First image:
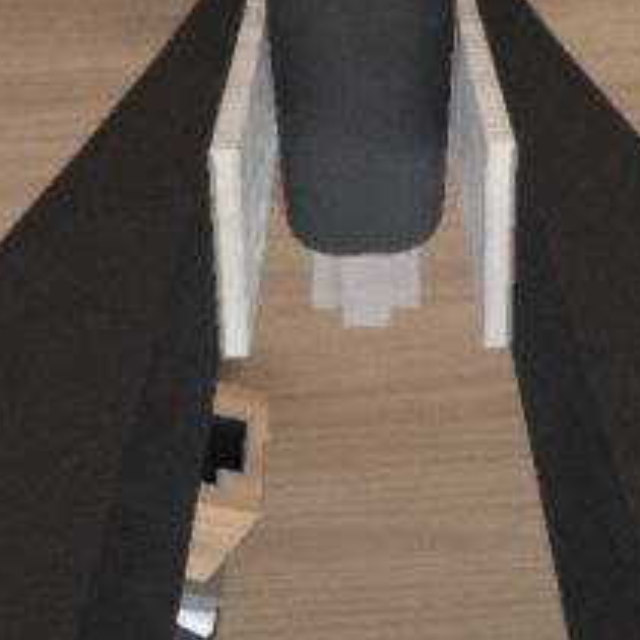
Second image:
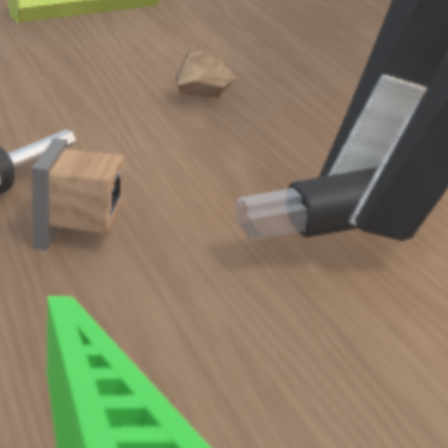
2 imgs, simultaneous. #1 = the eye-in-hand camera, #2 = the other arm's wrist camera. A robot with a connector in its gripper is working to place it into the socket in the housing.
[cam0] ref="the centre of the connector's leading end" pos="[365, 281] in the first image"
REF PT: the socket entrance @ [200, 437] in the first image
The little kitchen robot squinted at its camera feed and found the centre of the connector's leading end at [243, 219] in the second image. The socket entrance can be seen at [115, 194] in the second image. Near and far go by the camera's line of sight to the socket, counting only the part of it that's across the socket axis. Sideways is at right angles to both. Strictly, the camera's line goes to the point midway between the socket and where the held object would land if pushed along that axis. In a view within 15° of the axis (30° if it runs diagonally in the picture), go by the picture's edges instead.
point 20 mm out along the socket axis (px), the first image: [263, 349]
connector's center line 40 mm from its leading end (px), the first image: [361, 33]
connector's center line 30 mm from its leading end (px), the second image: [351, 200]
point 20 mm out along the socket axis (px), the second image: [186, 203]
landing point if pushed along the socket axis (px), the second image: [111, 203]
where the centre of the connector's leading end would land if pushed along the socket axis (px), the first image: [241, 445]
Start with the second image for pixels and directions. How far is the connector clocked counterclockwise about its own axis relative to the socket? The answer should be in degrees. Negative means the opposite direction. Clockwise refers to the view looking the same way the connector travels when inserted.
1
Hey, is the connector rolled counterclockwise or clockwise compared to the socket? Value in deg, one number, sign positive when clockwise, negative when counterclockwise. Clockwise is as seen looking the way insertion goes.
-1
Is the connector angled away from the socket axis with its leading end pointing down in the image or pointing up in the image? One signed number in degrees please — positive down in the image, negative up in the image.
17
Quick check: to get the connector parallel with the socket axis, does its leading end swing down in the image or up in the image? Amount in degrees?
up, 17 degrees
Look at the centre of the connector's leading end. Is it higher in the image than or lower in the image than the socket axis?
lower
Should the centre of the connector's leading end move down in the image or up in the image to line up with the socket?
up
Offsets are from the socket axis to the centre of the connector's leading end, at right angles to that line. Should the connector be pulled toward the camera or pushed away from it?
pushed
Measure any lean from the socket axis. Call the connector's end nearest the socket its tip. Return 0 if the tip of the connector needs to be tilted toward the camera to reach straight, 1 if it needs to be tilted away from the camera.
1
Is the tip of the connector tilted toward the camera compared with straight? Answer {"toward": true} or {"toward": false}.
{"toward": true}
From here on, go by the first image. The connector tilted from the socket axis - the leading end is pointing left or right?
right
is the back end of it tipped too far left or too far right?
left
